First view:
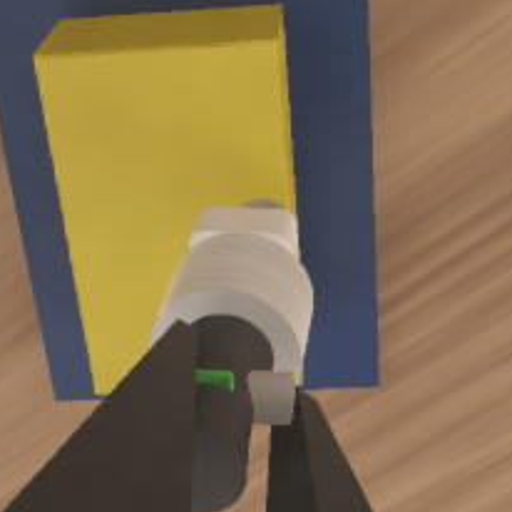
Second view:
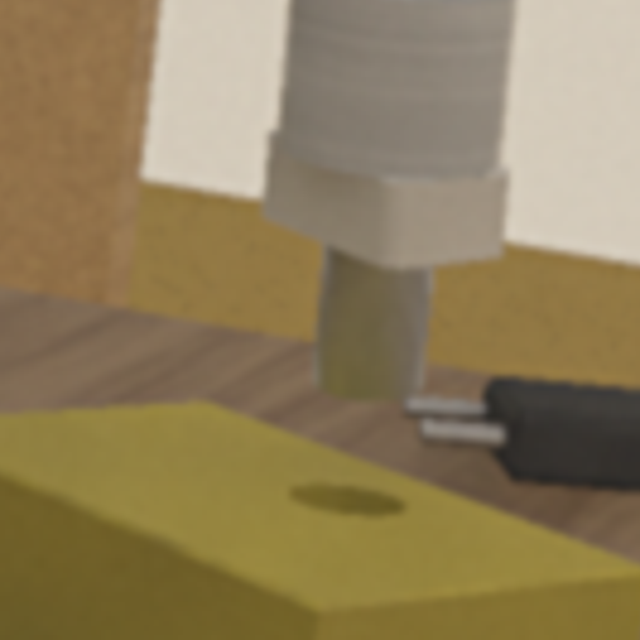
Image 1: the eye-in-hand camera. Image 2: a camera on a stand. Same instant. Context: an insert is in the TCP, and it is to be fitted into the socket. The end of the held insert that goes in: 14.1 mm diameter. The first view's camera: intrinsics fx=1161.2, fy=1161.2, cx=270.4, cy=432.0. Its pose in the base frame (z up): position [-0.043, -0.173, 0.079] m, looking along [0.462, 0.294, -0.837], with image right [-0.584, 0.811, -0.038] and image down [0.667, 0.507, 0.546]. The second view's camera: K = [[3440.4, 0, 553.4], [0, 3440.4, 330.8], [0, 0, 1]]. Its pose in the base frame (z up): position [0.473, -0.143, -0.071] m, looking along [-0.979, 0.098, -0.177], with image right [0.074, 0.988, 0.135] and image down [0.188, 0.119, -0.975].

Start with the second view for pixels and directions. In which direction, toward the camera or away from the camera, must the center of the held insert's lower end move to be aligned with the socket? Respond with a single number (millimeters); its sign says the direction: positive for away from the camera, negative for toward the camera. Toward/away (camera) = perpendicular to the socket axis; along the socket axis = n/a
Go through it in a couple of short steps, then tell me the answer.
The second view: tip at (366, 386), socket at (347, 500)
The first view: tip at (263, 227), socket at (218, 258)
Let g be the gap along the axis, d the offset away from the second view's camera, and s the offset to the right in the second view
s ≈ 0.6 mm
In the second view it looks 14.6 mm out along the axis: 0.97 g + 0.23 d = 14.6
In the first view it looks -8.5 mm out along the axis: 0.42 g - 0.8 d + 0.42 s = -8.5
Solving: g = 11.1 mm, d = 16.8 mm
=> -16.8

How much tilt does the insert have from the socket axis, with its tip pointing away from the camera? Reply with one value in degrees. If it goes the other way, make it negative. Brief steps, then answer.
If it were straight, the insert would be seen about 78° from end-on
It's seen about 73° from end-on
Its back end leans 78 - 73 = 5° toward the camera, so its tip points away from the camera
=> 5

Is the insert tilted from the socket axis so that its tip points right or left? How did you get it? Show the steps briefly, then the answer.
Tip at (366, 386)
30 mm back along its center line: (388, 156)
If it were straight, that would be at (396, 153)
The difference has a component of 7.8 px left
At about 8.03 px/mm, that's 7.8 / 8.03 = 1.0 mm
Its back end leans asin(1.0 / 30) = 2° that way, so its tip points right
=> Right
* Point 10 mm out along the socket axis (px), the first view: (215, 277)
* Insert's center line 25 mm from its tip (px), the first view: (246, 282)
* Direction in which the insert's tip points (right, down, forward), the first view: [0.13, -0.59, 0.80]
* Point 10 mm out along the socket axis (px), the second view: (357, 420)
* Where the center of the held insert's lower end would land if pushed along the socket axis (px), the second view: (355, 470)
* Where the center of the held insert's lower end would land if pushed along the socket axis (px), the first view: (265, 207)
